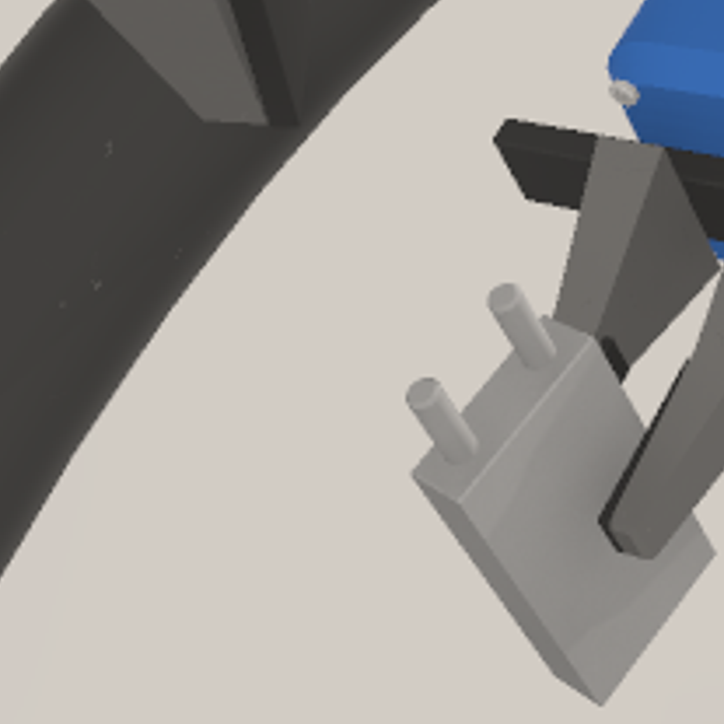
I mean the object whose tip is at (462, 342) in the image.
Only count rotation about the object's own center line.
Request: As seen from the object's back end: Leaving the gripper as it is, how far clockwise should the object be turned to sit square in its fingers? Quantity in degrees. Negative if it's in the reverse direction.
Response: 10

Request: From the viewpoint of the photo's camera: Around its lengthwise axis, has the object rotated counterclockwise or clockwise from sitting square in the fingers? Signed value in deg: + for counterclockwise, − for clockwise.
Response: -10
